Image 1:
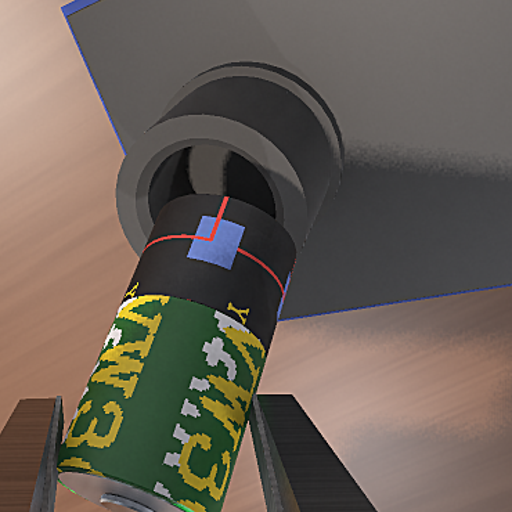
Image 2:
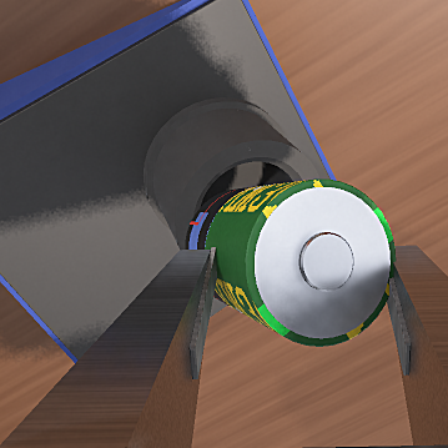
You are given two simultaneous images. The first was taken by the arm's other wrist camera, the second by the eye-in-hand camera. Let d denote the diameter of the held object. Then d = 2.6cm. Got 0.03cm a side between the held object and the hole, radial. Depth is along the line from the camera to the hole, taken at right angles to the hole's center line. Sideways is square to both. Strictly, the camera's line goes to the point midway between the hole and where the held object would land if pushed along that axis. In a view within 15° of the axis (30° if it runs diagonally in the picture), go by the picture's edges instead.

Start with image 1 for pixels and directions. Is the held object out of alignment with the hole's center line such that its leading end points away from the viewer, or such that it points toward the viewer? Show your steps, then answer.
Leading end at (225,239)
30 mm back along its center line: (173,386)
If it were straight, that would be at (167,331)
The difference has a component of 56.0 px away from the viewer
At about 4.75 px/mm, that's 56.0 / 4.75 = 11.8 mm
Its rear end leans asin(11.8 / 30) = 23° that way, so its leading end points toward the viewer
=> toward
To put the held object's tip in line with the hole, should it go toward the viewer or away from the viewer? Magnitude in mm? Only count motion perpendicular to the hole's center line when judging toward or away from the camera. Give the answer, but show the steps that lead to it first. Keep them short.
Image 1: leading end at (225,239), hole at (206,213)
Image 2: leading end at (240,245), hole at (252,213)
Let g be the gap along the axis, d the offset away from image 1's camera, and s the offset to the right in image 1
s ≈ 5.8 mm
In image 1 it looks 1.9 mm out along the axis: 0.51 g + 0.86 d - 0.03 s = 1.9
In image 2 it looks 3.9 mm out along the axis: 0.55 g - 0.45 d - 0.7 s = 3.9
Solving: g = 11.1 mm, d = -4.2 mm
=> away, 4.2 mm
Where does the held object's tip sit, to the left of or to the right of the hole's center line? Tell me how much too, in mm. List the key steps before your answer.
Leading end at (225,239), hole at (206,213)
Gap along the axis ≈ 11.0 mm
Pushed straight in, it lands at (241,214)
Its miss has a component of 29.5 px to the right
Scale that way ≈ 5.12 px/mm
Offset = 29.5 / 5.12 = 5.8 mm
=> right, 5.8 mm
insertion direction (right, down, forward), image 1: [0.38, -0.52, 0.76]
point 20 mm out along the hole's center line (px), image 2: (282,253)
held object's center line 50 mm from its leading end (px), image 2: (325,261)
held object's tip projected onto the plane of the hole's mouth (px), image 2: (226,223)
